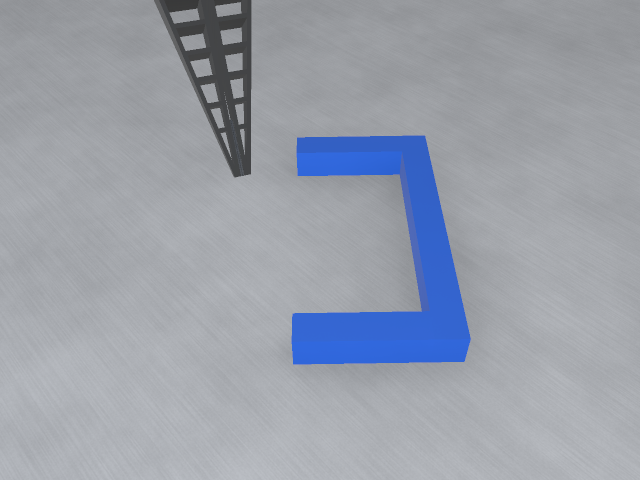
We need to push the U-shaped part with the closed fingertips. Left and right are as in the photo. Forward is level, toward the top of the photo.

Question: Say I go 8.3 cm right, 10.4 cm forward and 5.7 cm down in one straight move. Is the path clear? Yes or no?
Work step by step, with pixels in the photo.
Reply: Path of the gripper's tip: [242, 175] to [383, 143]
Height above the table: 4.7 cm to -1.0 cm
After 7.4 cm, a finger hits the U-shaped part at [331, 152].
Answer: No
